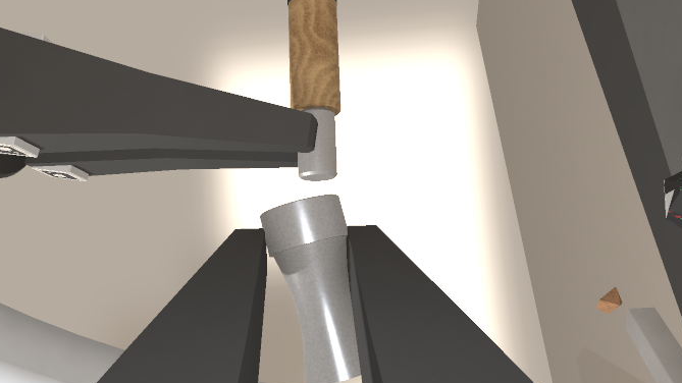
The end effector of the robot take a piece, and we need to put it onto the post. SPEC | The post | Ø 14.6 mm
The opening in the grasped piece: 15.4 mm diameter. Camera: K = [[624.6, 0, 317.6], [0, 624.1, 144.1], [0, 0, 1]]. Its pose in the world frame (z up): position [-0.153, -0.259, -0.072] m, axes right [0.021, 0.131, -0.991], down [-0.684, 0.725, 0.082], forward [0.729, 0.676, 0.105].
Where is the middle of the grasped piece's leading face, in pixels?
[299, 205]

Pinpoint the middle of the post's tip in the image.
[317, 177]

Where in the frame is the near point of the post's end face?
[317, 174]

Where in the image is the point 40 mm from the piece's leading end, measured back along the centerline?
[338, 358]

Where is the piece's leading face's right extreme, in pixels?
[338, 195]

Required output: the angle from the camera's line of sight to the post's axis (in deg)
78.2°

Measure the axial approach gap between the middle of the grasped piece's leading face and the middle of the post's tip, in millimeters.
21 mm

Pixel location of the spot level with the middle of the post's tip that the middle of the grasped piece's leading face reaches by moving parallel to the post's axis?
[297, 131]

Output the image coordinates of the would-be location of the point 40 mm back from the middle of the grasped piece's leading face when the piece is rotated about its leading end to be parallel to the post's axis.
[303, 364]

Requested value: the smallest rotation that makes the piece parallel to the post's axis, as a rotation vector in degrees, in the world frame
[7, 11, 3]

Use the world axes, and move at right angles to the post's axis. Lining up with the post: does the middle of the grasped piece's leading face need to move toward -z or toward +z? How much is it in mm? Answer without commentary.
+z, 2 mm

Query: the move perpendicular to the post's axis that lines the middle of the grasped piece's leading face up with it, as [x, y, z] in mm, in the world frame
[33.8, 53.9, 2.3]

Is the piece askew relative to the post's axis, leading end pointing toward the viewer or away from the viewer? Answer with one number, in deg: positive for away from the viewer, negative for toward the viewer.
-1.1

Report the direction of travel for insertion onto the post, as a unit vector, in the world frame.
[0.85, -0.53, -0.02]

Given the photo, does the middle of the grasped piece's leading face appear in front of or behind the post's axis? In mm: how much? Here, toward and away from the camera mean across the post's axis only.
In front, 63 mm

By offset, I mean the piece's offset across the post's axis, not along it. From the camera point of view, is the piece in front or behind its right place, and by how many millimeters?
In front, 63 mm

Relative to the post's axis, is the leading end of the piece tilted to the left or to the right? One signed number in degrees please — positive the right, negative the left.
-12.9
